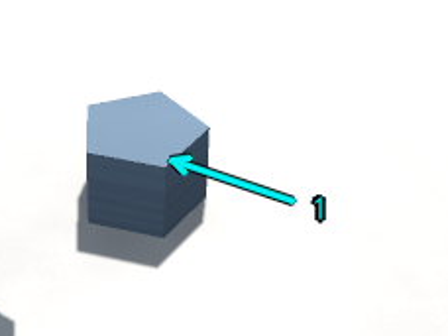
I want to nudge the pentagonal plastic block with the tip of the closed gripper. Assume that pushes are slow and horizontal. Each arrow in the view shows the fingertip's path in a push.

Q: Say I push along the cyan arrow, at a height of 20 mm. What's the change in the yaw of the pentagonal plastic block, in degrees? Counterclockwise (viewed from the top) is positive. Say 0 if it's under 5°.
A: 0

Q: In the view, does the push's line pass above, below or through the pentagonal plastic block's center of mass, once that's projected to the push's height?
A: Through it

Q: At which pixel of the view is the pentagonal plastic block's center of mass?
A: (141, 163)

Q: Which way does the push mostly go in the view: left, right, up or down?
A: left

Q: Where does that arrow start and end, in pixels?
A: From (292, 200) to (172, 160)
